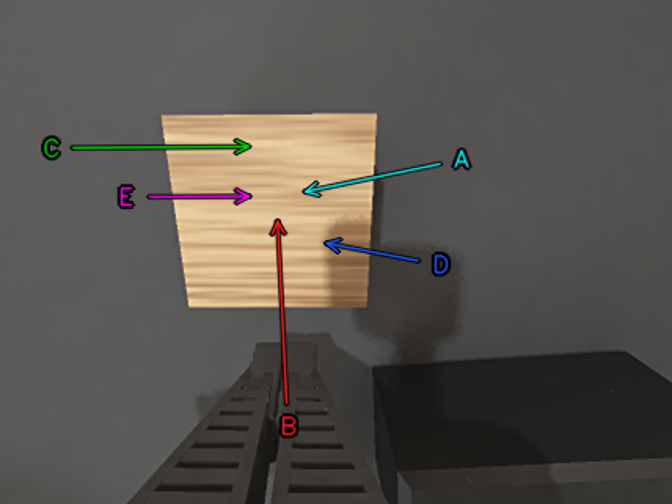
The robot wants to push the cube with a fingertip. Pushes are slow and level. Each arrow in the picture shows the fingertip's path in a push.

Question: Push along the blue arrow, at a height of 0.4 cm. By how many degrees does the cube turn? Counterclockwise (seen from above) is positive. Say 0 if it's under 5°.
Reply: -25
